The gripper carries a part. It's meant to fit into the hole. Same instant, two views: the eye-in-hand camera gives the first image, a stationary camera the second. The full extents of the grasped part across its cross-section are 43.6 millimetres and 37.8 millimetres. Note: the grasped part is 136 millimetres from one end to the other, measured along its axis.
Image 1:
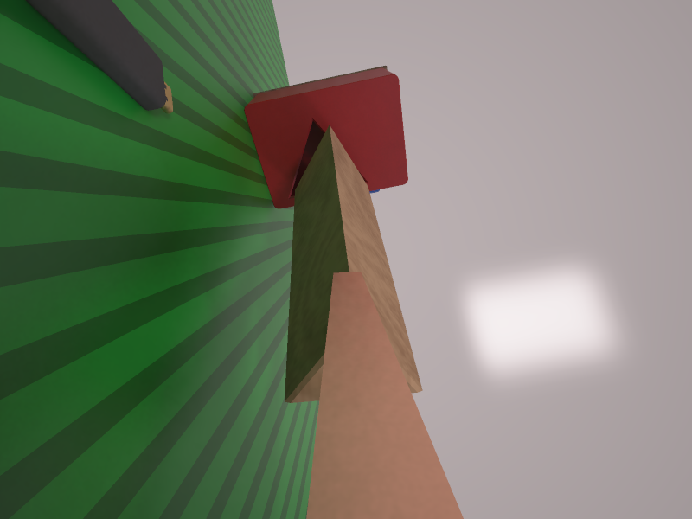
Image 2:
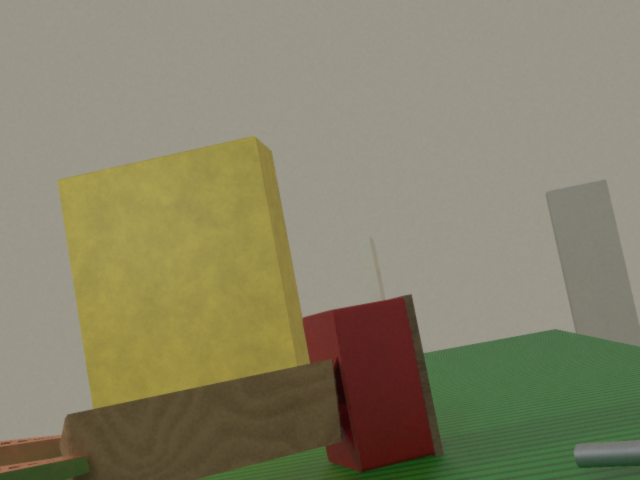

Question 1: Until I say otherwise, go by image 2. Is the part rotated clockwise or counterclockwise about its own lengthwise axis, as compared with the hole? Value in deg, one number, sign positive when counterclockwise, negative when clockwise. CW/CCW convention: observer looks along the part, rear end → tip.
-9
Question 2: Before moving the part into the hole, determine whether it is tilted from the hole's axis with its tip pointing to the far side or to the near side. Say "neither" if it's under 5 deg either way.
far side
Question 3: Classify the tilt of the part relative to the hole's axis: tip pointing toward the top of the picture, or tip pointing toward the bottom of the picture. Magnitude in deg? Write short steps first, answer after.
Tip at [328, 396]
50 mm back along its center line: [240, 416]
If it were straight, that would be at [236, 415]
The difference has a component of 1.5 px toward the bottom of the picture
At about 1.99 px/mm, that's 1.5 / 1.99 = 0.8 mm
Its rear end leans asin(0.8 / 50) = 1° that way, so its tip points toward the top of the picture
So: up, 1 deg
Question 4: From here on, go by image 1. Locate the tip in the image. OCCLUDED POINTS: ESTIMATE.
[330, 167]
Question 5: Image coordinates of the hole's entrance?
[323, 168]
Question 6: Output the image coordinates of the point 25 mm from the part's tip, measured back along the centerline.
[333, 189]
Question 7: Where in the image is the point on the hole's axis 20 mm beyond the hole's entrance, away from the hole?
[323, 179]
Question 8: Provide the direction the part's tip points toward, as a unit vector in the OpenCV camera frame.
[-0.08, -0.64, 0.77]
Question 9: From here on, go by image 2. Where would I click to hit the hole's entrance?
[338, 403]
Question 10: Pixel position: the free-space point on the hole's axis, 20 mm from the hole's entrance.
[302, 410]
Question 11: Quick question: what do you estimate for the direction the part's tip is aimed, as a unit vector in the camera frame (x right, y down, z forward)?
[0.89, -0.13, 0.43]
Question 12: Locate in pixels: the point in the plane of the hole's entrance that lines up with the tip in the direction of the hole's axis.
[336, 394]
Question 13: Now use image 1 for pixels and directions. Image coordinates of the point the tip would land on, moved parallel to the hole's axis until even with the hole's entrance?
[330, 165]
